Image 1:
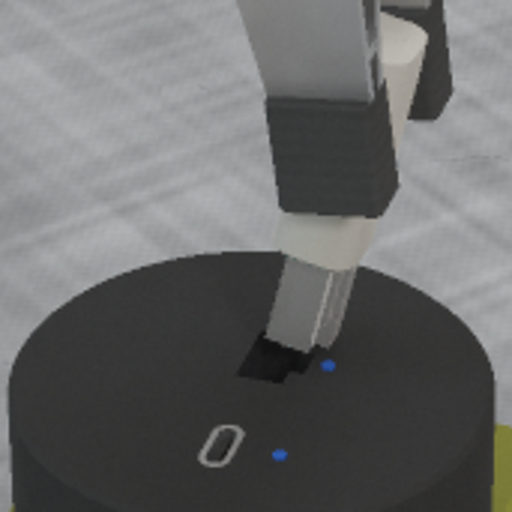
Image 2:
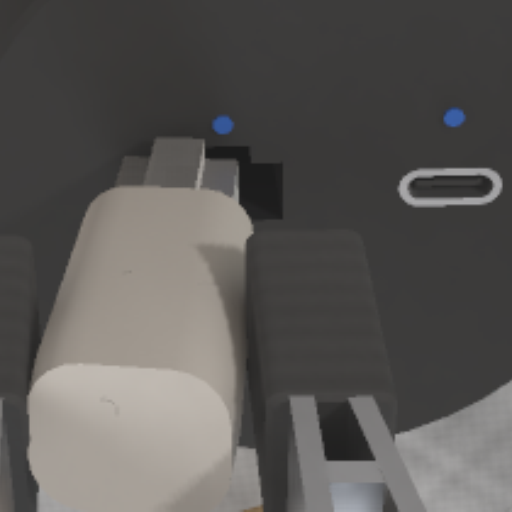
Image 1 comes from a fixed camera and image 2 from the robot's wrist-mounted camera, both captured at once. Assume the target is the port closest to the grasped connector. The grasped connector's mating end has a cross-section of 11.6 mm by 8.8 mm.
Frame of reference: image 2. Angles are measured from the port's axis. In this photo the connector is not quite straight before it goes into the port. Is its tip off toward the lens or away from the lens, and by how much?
Away from the lens, 12°
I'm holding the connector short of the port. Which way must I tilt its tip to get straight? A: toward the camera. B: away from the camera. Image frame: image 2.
A
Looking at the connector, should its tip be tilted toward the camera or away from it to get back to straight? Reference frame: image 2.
toward
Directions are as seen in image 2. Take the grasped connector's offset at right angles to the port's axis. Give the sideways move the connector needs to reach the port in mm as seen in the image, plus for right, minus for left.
+4 mm
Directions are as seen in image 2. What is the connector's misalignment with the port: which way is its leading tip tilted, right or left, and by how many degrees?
Right, 6 degrees
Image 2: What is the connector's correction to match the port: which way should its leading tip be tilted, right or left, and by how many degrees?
Left, 6 degrees
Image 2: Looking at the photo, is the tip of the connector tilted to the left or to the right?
To the right.
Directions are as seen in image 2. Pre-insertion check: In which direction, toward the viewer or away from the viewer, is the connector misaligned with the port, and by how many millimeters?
Toward the viewer, 3 mm
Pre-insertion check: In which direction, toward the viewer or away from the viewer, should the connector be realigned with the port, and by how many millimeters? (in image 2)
Away from the viewer, 3 mm
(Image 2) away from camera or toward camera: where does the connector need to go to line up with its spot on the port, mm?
away from camera, 3 mm
